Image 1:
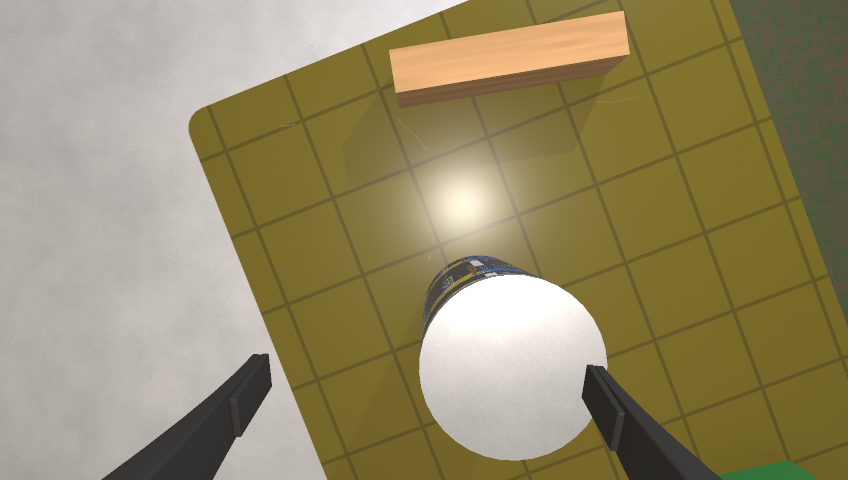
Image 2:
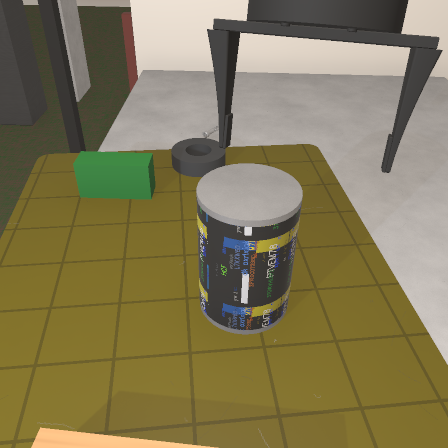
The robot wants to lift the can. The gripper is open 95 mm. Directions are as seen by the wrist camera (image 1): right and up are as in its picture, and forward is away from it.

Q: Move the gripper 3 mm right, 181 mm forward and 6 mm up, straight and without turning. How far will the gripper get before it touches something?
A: About 34 mm

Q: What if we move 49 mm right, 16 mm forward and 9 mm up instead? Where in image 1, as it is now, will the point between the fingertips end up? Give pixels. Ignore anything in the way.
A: (567, 332)

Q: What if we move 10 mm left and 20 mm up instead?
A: (393, 307)

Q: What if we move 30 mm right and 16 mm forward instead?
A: (512, 359)

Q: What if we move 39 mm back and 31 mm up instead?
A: (427, 291)

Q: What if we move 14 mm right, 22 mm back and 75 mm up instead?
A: (485, 104)

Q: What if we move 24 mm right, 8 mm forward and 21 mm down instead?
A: (498, 430)

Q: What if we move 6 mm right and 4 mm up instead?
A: (446, 360)

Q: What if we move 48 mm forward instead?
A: (425, 335)
